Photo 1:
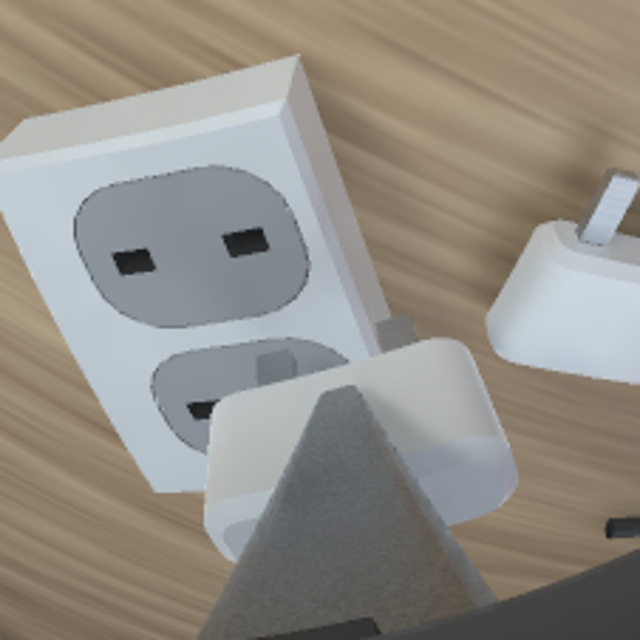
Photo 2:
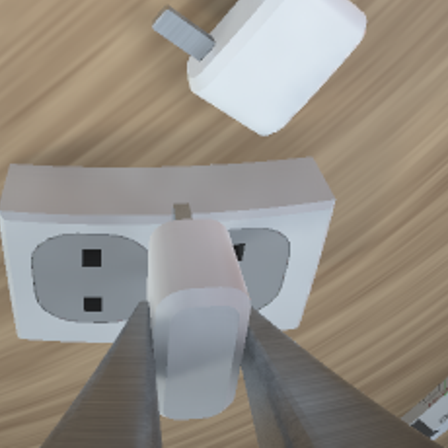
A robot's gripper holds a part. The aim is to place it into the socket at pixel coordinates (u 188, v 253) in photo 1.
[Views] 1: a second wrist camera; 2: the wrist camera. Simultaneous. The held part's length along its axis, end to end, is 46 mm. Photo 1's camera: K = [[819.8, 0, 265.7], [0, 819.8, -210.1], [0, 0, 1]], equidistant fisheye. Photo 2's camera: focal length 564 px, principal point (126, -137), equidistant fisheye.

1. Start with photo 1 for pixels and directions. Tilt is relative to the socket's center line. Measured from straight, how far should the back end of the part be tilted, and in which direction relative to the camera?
5°, away from the camera

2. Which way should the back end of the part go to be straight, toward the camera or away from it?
Away from the camera, by 5°.

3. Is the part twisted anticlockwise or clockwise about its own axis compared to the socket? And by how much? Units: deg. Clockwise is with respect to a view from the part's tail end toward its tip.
0°

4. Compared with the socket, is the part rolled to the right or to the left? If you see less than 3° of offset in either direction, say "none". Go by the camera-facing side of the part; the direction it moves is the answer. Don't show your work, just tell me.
none

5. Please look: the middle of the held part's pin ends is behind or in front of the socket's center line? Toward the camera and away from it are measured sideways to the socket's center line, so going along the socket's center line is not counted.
behind

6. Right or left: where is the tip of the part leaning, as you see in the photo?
left

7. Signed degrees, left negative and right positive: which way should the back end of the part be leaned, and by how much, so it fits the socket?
-7°

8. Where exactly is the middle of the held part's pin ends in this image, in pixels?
(335, 342)

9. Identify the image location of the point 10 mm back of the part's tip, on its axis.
(341, 374)

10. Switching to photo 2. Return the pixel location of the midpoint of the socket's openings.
(92, 282)

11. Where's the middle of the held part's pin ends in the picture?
(178, 245)

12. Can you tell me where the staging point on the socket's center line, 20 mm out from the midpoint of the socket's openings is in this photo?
(90, 334)

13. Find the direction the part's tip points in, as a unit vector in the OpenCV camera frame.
[-0.01, 0.04, 1.00]

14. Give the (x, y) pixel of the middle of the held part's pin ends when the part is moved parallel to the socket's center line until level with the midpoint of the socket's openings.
(176, 232)

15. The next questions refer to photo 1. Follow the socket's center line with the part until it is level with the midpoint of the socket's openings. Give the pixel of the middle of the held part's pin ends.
(337, 326)

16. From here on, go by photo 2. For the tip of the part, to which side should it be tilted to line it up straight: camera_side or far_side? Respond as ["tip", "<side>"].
["tip", "camera_side"]

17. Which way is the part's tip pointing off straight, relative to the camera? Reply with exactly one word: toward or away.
away

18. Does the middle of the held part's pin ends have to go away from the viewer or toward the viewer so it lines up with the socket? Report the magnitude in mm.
away, 20 mm

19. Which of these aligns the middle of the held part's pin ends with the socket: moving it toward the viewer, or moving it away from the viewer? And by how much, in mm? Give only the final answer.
away, 20 mm
